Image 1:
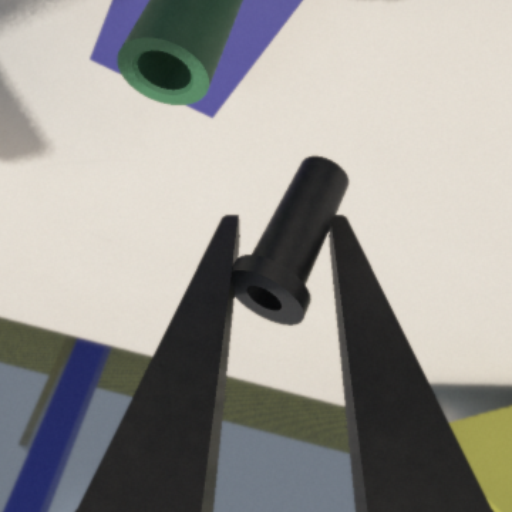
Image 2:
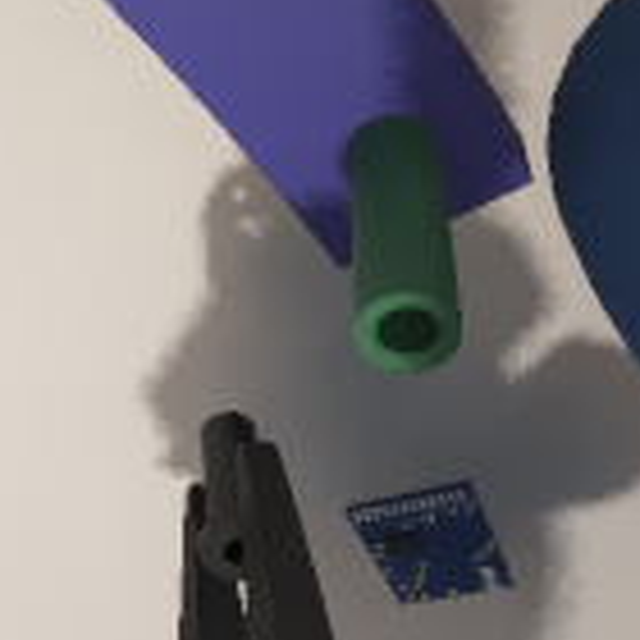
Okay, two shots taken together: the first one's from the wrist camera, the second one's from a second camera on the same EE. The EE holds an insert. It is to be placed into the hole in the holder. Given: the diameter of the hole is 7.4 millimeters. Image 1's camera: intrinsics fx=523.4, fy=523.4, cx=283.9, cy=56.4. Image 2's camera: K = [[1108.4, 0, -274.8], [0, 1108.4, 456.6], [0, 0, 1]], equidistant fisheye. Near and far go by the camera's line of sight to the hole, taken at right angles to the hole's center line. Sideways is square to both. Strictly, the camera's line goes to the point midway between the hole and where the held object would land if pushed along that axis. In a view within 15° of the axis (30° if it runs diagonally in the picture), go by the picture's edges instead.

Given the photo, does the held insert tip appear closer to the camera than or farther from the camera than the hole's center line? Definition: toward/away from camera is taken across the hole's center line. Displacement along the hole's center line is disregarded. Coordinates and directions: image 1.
Farther
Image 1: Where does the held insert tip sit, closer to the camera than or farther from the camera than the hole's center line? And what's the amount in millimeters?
6 mm farther
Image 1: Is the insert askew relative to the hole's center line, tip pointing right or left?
Right
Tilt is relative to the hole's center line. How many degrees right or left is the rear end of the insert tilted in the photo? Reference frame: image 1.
15° left.
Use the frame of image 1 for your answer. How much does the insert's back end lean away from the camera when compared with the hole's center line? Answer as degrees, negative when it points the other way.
-2
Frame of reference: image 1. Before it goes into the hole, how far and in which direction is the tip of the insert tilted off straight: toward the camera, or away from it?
2° away from the camera
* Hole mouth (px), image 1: (163, 73)
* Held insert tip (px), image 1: (324, 174)
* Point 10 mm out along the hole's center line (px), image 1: (134, 132)
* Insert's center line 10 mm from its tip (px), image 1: (295, 234)
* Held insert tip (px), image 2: (227, 434)
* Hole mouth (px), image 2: (408, 334)
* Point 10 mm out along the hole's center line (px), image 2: (410, 404)
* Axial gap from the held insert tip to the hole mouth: 4 mm
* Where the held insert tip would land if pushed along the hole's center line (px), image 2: (230, 408)
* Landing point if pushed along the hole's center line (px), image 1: (328, 150)
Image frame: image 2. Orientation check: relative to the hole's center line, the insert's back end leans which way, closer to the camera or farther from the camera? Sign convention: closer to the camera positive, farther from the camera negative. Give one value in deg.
10
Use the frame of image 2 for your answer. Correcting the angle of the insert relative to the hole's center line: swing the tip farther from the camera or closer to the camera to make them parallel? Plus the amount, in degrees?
10 degrees closer
